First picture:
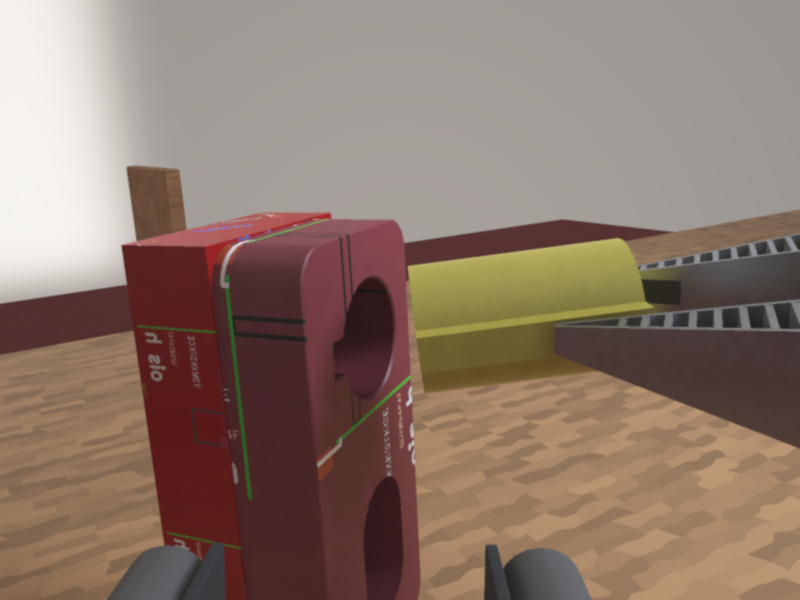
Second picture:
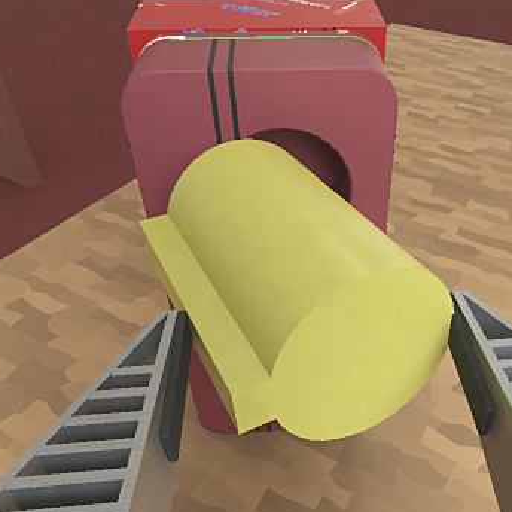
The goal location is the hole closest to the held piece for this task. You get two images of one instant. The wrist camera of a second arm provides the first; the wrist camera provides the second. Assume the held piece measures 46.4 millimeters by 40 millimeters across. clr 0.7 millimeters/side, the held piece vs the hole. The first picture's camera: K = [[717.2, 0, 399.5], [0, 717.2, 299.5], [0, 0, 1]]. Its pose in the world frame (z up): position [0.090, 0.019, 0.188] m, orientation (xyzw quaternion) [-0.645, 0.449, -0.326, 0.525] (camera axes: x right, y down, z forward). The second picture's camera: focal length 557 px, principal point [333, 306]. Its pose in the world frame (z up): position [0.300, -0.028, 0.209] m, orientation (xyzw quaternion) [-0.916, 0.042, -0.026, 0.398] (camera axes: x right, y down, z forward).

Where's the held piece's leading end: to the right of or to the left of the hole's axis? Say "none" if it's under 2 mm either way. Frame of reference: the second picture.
Left

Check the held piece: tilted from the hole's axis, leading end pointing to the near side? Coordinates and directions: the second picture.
No

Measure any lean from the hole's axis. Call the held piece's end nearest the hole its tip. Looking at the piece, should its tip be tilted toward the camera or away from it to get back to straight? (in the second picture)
toward

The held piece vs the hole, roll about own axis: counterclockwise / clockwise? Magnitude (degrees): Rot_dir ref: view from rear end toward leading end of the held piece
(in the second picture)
Counterclockwise, 1.0°

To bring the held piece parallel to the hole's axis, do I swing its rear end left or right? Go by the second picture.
Left

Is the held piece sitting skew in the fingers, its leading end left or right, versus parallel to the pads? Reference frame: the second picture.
Left

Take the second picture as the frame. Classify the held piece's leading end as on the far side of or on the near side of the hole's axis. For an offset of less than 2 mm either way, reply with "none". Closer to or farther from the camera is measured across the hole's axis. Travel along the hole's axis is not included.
Near side

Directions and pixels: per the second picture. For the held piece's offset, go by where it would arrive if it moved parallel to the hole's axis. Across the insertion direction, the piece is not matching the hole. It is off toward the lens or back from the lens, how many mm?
Toward the lens, 7.1 mm.
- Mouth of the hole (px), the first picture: [371, 338]
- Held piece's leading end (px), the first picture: [416, 329]
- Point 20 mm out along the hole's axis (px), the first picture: [426, 342]
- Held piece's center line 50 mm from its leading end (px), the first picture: [576, 309]
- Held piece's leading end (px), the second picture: [242, 212]
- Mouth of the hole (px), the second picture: [284, 194]
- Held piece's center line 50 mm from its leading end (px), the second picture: [329, 315]
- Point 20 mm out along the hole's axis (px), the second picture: [286, 232]
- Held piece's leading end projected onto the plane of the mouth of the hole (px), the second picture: [243, 173]
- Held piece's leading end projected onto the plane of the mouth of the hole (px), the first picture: [355, 325]

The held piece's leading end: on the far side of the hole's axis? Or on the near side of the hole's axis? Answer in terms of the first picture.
Near side
